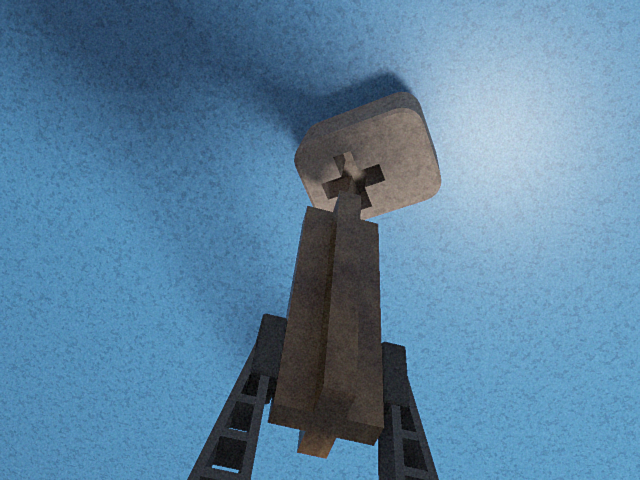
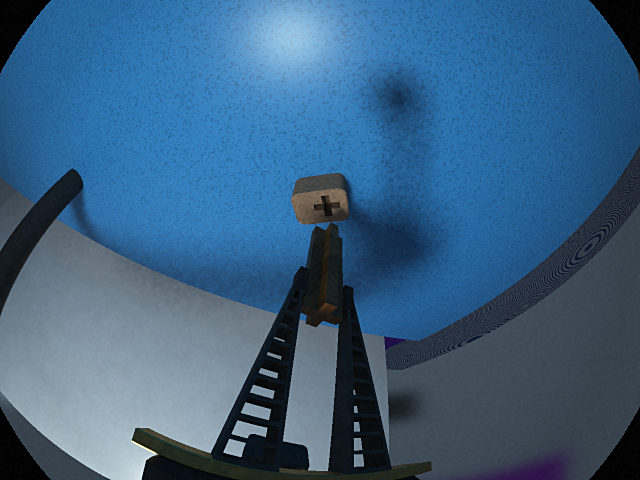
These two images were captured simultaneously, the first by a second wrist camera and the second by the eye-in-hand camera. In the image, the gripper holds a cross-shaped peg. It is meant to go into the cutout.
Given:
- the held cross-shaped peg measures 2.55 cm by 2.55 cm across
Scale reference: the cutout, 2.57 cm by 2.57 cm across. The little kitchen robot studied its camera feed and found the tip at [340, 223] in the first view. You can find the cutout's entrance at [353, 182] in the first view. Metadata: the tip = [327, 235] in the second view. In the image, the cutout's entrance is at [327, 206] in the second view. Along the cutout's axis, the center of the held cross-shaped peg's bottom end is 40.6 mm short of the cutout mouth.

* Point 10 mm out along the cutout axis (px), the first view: [351, 190]
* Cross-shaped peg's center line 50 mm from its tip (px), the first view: [332, 325]
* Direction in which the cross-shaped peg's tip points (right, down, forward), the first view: [0.07, -0.58, 0.81]
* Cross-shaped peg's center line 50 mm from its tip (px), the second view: [323, 277]
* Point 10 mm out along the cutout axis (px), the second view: [326, 212]
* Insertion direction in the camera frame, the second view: [0.05, -0.71, 0.70]
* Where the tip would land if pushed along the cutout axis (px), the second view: [328, 206]
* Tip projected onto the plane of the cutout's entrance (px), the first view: [349, 182]

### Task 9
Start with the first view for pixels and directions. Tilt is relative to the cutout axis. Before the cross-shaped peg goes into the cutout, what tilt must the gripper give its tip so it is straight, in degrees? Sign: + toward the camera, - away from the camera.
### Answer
-9°

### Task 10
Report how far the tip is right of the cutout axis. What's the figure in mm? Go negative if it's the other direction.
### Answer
-1.2

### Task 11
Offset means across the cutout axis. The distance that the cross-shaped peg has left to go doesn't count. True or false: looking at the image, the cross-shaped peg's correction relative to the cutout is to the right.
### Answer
True

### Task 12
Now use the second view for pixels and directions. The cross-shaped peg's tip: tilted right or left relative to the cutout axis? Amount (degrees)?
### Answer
Right, 1°
